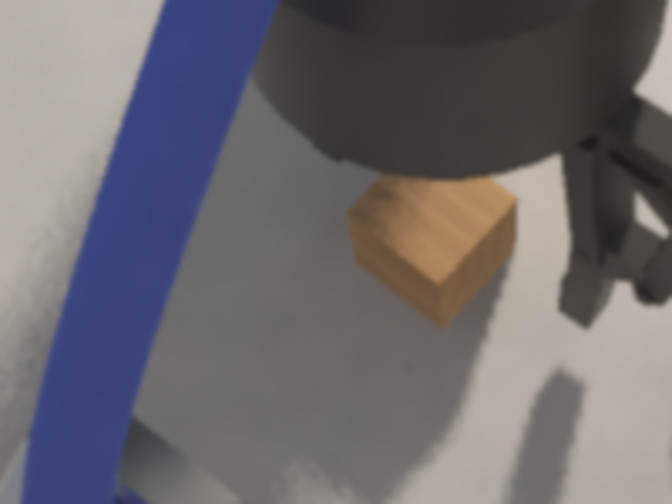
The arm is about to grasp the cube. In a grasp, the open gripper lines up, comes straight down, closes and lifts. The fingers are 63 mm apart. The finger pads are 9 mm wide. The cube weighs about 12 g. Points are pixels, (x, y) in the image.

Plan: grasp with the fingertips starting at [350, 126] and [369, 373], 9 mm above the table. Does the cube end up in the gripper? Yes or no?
No
